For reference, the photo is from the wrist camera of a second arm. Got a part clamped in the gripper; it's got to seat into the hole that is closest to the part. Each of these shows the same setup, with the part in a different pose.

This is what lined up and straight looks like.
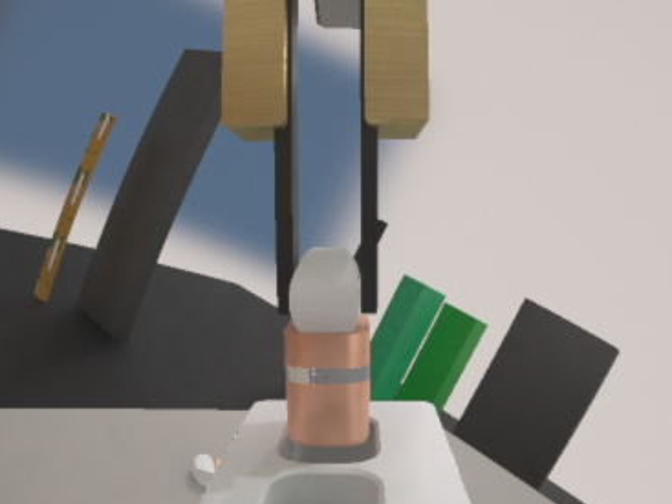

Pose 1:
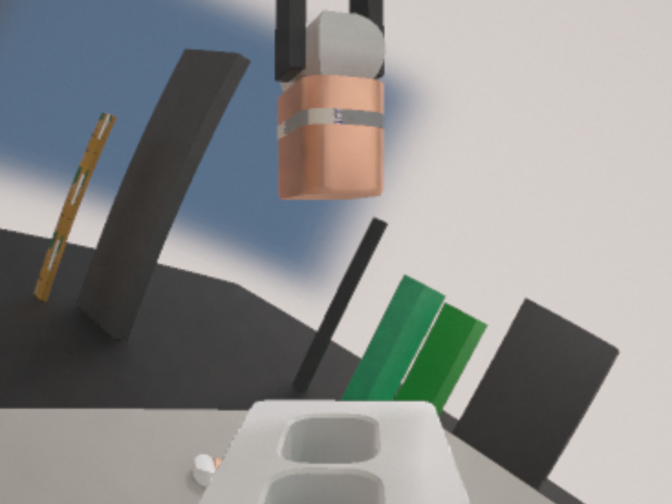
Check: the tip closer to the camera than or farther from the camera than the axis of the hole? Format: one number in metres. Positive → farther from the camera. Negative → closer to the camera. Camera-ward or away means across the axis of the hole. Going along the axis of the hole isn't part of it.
0.003
